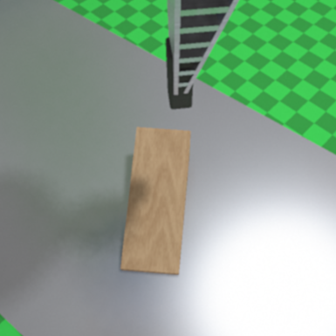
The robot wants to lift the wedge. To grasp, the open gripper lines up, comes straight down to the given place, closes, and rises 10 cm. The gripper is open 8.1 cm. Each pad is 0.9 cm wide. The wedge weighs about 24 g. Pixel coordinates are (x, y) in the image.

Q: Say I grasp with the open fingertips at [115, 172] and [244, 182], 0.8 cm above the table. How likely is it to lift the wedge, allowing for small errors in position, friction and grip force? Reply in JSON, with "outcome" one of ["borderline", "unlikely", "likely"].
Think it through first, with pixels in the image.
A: Way in: clear.
The fingers overlap it by 1.3 cm from their tips.
Width at the pads: 3.3 cm
Once gripped, the pads press on it head-on.
Weight: about 24 g
Center of mass: [159, 185], 0.8 cm horizontally from the middle of where it's gripped
The pads can hold that.
Answer: {"outcome": "likely"}
